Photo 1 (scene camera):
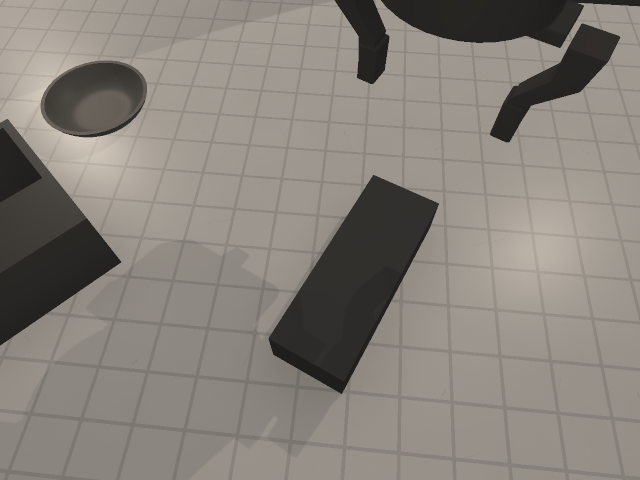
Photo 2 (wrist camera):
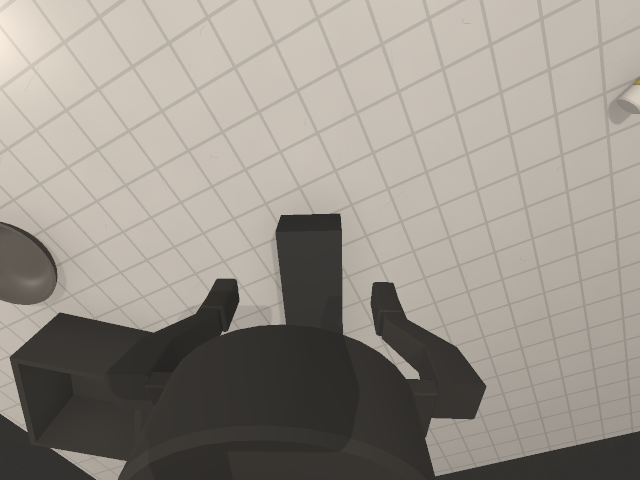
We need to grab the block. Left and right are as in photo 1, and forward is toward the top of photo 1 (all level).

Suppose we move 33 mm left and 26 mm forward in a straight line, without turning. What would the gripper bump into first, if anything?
Nothing
